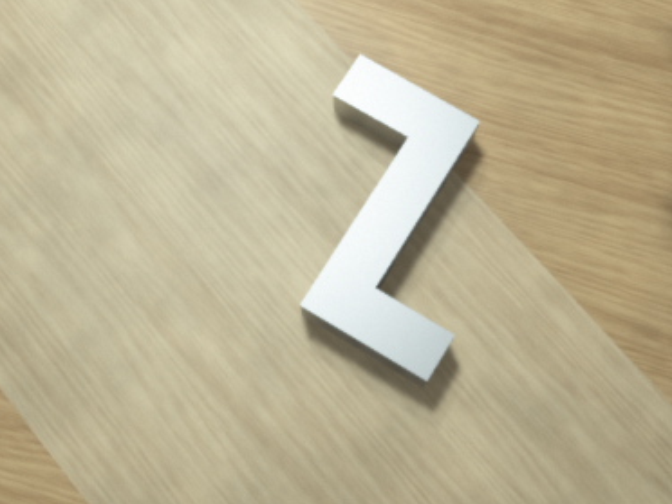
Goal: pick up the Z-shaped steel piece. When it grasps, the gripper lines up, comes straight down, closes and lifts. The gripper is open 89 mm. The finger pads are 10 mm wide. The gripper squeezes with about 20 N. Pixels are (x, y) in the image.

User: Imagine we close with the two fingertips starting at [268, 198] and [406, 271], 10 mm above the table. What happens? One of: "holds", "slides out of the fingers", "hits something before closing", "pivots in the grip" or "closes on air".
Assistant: pivots in the grip
